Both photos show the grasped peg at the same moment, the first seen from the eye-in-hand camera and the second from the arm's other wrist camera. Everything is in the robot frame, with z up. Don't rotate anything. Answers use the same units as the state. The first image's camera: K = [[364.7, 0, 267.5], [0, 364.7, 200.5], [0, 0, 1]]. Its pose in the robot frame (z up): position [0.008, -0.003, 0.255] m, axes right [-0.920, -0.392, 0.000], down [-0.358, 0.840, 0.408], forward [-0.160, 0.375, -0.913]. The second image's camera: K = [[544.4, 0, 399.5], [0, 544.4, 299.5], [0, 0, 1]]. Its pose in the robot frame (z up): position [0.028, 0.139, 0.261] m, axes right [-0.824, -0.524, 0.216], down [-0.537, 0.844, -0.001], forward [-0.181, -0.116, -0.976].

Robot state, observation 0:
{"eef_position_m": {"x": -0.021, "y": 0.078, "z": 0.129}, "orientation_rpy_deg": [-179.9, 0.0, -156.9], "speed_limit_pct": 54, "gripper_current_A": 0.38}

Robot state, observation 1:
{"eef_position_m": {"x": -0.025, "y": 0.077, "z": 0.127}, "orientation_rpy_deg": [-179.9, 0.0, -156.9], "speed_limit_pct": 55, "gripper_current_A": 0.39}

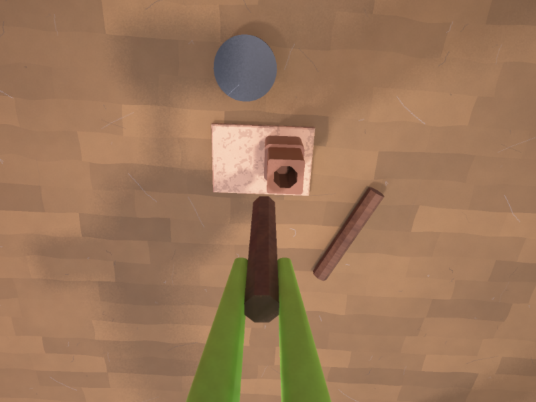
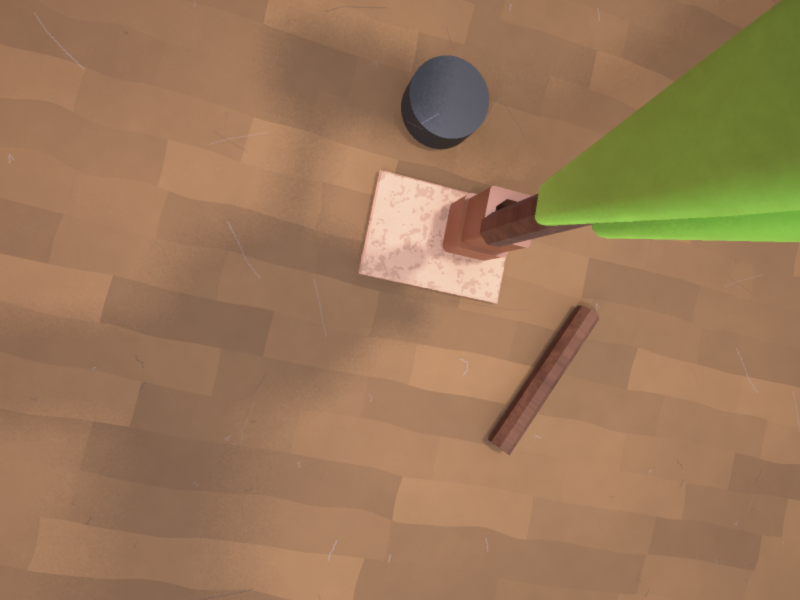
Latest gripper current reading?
0.39 A
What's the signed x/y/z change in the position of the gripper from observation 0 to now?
{"x": -0.004, "y": -0.001, "z": -0.002}
